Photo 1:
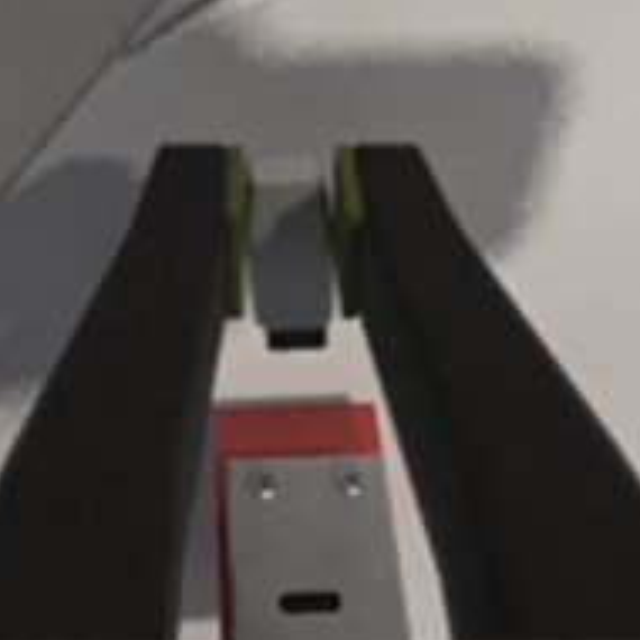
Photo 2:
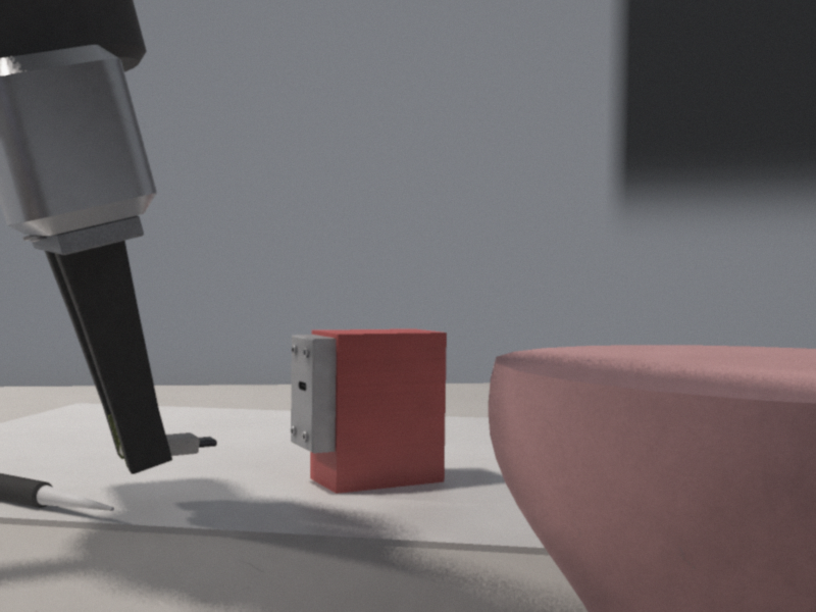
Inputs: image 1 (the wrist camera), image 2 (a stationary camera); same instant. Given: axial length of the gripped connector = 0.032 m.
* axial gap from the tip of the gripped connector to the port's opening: 34.5 mm
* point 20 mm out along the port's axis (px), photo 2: (251, 388)
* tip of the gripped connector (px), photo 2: (213, 441)
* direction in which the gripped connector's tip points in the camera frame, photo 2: [0.85, 0.00, 0.53]
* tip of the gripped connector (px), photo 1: (297, 344)
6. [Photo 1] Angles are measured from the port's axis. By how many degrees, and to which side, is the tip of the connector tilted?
5° to the right
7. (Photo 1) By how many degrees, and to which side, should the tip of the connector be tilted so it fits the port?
5° to the left
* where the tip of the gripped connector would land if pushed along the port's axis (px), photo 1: (289, 486)
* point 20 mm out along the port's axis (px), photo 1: (316, 527)
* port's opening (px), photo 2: (302, 386)
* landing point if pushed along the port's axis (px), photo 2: (303, 434)
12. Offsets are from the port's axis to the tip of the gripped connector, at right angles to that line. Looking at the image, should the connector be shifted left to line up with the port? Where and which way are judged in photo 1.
No
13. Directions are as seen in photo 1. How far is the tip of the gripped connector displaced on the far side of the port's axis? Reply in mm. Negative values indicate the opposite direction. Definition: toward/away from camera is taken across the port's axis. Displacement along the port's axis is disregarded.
18.0
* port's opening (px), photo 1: (310, 602)
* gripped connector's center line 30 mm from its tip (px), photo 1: (284, 184)
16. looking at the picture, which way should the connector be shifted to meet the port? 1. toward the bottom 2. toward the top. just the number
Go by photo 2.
2
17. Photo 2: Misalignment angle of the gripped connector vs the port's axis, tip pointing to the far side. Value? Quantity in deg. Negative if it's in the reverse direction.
5
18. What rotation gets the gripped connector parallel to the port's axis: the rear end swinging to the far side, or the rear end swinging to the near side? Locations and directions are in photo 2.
far side
